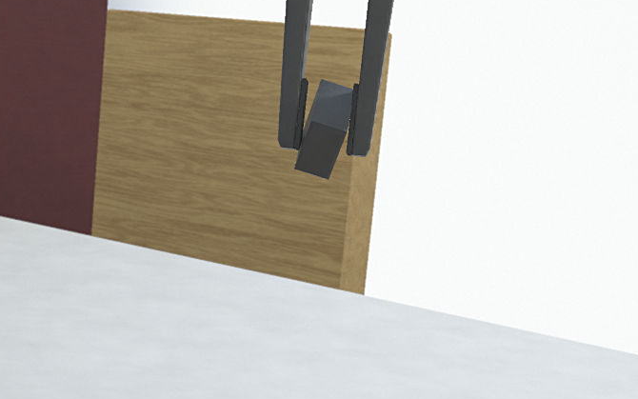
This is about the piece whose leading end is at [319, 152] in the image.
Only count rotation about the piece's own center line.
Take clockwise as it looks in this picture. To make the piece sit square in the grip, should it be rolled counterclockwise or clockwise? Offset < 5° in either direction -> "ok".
counterclockwise

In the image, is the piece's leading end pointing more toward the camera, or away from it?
toward
